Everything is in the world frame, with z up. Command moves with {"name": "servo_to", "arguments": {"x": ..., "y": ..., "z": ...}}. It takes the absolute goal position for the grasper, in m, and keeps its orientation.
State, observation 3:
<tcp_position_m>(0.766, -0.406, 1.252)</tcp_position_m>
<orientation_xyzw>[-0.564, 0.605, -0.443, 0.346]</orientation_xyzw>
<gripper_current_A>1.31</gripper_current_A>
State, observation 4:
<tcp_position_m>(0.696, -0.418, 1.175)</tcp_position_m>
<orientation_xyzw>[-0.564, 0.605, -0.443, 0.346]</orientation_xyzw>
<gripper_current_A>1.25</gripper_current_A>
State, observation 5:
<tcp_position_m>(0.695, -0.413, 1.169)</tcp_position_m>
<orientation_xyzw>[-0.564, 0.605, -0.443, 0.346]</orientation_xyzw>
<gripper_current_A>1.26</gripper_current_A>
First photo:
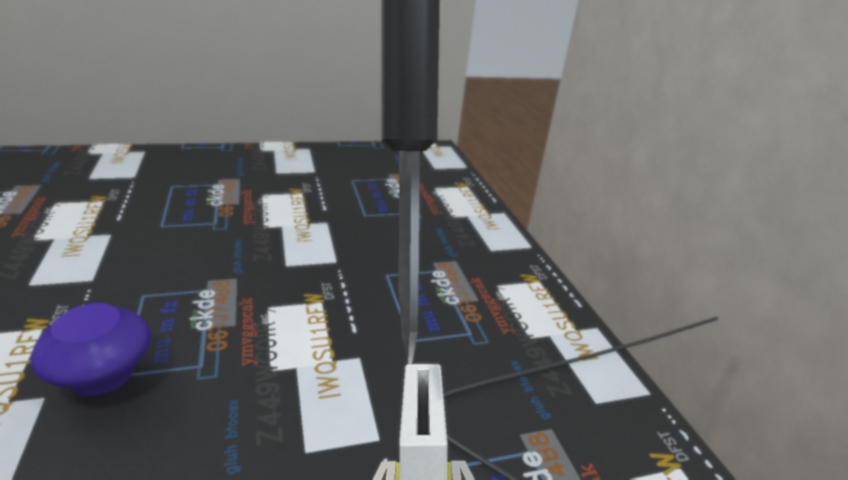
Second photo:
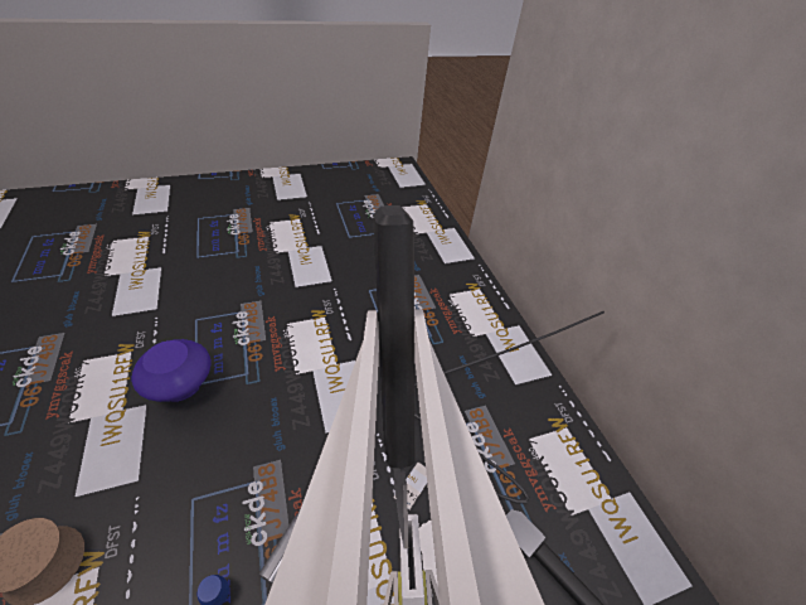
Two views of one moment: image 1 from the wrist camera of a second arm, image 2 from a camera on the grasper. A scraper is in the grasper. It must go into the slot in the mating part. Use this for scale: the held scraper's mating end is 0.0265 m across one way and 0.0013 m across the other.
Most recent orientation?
[-0.564, 0.605, -0.443, 0.346]

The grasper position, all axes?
(0.695, -0.413, 1.169)
